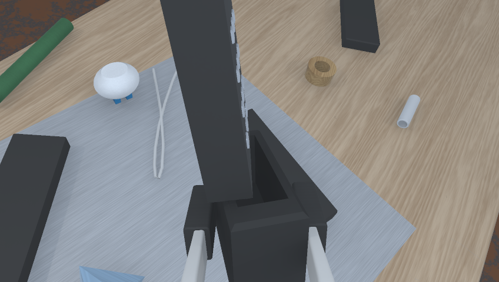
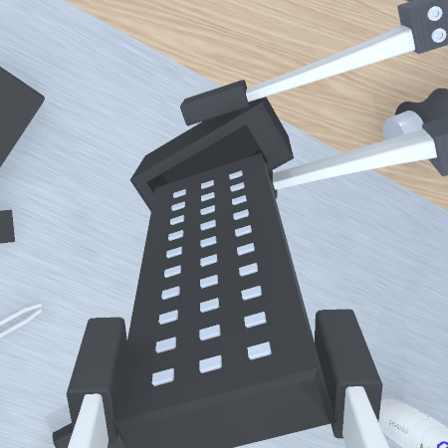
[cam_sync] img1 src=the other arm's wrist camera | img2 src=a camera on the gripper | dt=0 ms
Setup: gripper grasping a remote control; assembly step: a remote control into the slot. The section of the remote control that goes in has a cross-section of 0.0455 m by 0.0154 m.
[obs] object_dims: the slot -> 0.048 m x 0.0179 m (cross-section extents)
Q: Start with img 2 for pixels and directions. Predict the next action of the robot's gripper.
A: Tilt the remote control's back end 5 degrees left and 3 degrees towards the camera, pivoting on its tip. Twist it 12 degrees counterclockwise, as seen from its back end. Shift the remote control 4.1 mm left and 4.7 mm towards the camera. Then push it straight in.
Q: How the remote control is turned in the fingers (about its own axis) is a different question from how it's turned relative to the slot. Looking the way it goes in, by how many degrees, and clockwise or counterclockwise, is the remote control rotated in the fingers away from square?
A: It's rotated 17° counterclockwise away from square.
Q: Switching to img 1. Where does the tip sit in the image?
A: (231, 164)
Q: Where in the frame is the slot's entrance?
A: (247, 165)
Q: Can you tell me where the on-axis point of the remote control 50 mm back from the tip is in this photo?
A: (209, 37)
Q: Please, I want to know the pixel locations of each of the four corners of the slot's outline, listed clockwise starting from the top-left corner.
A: (215, 140), (254, 134), (288, 198), (237, 207)
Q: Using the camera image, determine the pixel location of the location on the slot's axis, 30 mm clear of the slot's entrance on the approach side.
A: (245, 94)
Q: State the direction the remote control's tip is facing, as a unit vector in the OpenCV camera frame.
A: [0.12, 0.84, 0.52]
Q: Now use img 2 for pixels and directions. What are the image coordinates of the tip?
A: (213, 186)
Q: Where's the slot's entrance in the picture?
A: (206, 172)
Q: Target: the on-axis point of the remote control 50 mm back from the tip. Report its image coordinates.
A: (215, 241)
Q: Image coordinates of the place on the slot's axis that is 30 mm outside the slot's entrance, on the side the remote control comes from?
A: (200, 195)
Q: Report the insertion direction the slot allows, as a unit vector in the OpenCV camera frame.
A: [0.10, -0.38, 0.92]
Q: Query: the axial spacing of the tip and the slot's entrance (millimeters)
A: 1.7 mm
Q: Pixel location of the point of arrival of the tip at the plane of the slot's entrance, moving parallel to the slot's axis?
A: (213, 185)
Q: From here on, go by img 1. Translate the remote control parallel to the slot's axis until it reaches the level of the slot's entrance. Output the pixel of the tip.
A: (231, 167)
